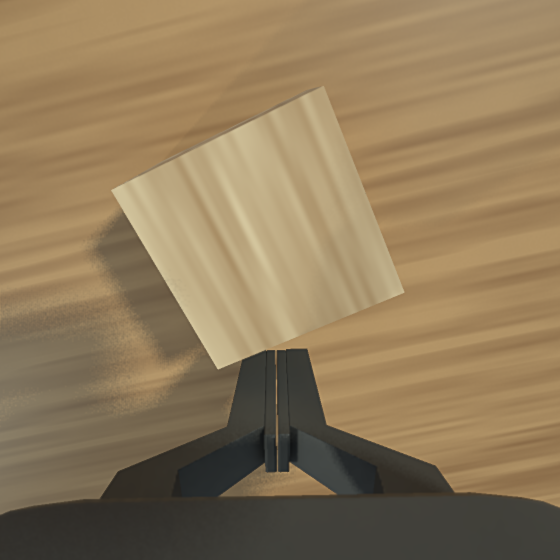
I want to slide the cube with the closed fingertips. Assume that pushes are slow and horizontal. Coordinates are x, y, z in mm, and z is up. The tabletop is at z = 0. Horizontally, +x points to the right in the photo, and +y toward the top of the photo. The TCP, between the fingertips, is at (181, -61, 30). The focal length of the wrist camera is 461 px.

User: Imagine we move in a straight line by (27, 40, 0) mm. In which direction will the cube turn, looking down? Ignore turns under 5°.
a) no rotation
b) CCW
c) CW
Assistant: b

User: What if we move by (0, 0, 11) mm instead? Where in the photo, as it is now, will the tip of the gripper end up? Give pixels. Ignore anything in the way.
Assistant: (276, 390)

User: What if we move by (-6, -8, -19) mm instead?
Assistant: (254, 354)

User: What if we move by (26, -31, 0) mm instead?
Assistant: (372, 461)

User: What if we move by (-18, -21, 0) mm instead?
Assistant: (209, 434)
